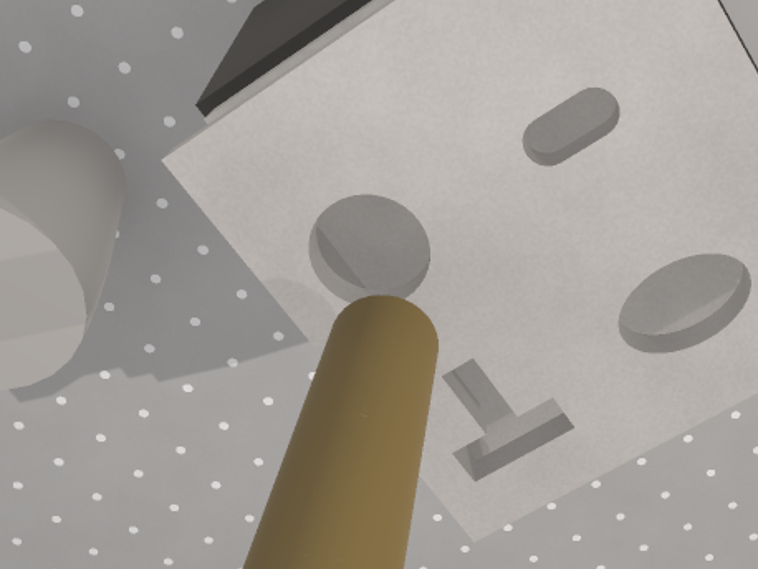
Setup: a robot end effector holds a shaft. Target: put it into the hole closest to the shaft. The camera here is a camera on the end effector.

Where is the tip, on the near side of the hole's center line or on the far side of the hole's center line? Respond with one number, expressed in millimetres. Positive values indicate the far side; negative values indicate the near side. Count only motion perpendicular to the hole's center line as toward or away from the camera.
8.4
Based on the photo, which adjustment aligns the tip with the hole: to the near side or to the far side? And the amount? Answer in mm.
8.4 mm to the near side
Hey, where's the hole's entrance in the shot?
(369, 252)
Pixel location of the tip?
(385, 338)
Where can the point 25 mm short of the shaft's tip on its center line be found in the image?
(365, 417)
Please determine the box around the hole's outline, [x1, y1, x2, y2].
[308, 194, 430, 306]
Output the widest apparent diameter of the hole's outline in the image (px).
123
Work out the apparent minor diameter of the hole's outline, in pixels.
111
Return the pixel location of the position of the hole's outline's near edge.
(385, 197)
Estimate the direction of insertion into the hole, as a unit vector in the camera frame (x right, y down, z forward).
[0.00, -0.42, 0.91]
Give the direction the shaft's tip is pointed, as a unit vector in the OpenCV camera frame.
[0.00, -0.42, 0.91]
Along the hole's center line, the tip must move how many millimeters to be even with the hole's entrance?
13.1 mm
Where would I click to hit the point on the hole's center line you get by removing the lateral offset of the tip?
(358, 282)
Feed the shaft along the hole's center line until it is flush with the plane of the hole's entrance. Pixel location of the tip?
(394, 305)
